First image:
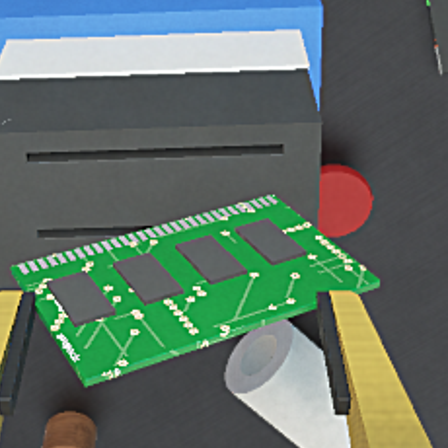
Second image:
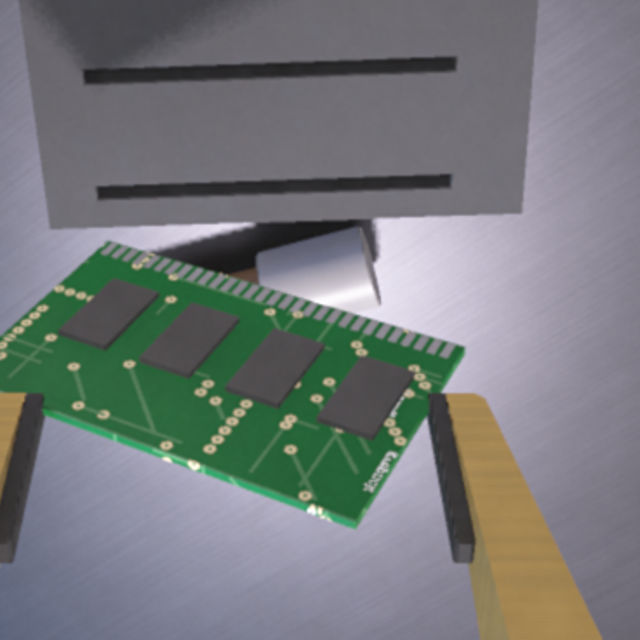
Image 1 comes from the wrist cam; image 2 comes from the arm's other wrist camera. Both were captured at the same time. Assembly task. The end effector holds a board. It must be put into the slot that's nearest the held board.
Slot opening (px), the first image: (154, 154)
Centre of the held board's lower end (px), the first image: (149, 230)
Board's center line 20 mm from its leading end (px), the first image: (193, 277)
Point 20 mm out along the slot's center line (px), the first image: (151, 196)
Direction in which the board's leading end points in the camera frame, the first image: [-0.47, -0.41, 0.78]
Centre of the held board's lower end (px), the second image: (276, 293)
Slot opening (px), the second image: (273, 187)
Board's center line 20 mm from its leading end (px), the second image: (213, 366)
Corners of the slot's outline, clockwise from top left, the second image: (96, 186), (450, 174), (450, 187), (98, 199)
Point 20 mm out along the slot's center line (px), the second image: (275, 246)
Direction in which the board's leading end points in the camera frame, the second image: [0.47, -0.49, 0.74]
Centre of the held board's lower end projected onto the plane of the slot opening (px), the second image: (273, 187)
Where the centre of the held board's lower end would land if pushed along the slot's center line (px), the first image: (154, 154)

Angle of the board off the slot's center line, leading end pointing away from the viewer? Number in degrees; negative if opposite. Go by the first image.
5

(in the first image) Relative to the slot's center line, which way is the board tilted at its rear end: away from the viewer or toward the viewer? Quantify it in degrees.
5° toward

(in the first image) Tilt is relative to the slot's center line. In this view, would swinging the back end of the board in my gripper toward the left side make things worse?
No

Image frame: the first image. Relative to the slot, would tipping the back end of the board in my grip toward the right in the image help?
No

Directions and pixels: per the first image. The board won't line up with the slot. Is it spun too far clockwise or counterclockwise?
It's spun 2° too far clockwise.

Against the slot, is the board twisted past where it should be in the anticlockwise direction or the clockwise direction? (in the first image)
clockwise

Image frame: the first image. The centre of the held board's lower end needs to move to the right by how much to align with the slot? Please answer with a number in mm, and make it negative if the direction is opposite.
0
